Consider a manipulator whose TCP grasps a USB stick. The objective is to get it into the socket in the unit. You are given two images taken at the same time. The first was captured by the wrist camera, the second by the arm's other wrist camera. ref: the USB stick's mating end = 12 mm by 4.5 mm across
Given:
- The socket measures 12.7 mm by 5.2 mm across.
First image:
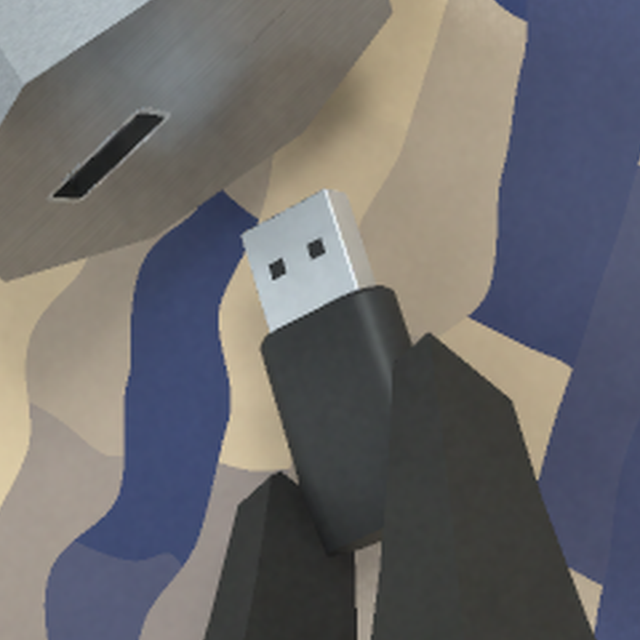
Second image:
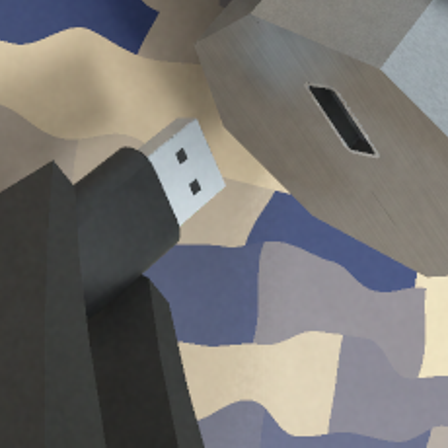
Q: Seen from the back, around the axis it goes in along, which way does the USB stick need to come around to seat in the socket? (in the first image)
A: Clockwise
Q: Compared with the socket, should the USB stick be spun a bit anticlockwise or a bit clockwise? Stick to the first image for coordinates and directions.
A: clockwise
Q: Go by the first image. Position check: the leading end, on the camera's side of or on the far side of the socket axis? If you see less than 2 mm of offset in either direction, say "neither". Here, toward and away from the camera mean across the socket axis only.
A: far side
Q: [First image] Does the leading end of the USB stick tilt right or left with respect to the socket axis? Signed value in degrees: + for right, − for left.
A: 17
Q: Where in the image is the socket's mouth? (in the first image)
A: (108, 156)
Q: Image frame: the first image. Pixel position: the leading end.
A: (293, 213)
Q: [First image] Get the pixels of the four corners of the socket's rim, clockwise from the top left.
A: (50, 196), (138, 111), (166, 116), (80, 198)
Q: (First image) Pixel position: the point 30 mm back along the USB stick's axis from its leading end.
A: (377, 481)
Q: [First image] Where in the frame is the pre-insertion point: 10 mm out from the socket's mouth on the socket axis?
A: (160, 235)
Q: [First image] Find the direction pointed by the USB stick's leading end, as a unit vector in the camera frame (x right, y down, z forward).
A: [-0.31, -0.84, 0.45]
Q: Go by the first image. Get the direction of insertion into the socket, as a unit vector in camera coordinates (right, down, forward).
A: [-0.57, -0.71, 0.42]
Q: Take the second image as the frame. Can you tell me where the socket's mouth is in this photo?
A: (341, 120)
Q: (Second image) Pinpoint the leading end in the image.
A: (202, 151)
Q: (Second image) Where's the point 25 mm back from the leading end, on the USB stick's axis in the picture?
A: (90, 244)
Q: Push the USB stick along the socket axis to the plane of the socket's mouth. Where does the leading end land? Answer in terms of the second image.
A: (234, 111)
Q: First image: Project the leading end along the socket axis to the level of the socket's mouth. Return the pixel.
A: (251, 153)
